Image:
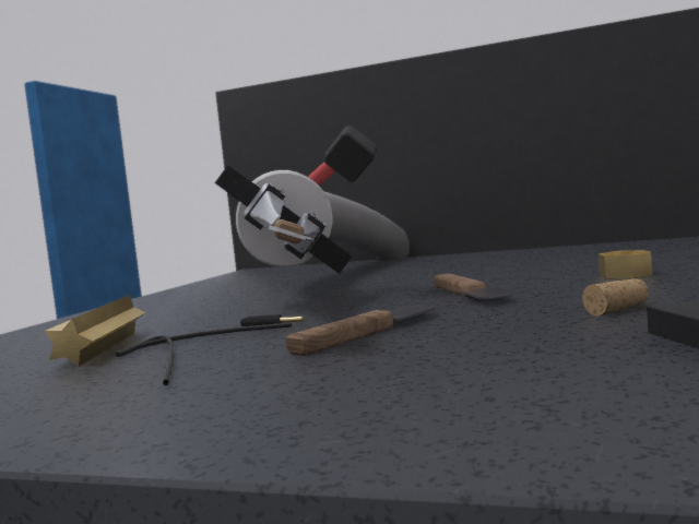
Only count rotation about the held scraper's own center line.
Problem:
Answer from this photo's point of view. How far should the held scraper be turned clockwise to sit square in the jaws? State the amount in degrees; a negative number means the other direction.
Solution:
19
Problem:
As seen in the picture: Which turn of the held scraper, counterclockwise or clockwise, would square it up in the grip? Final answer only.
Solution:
Clockwise
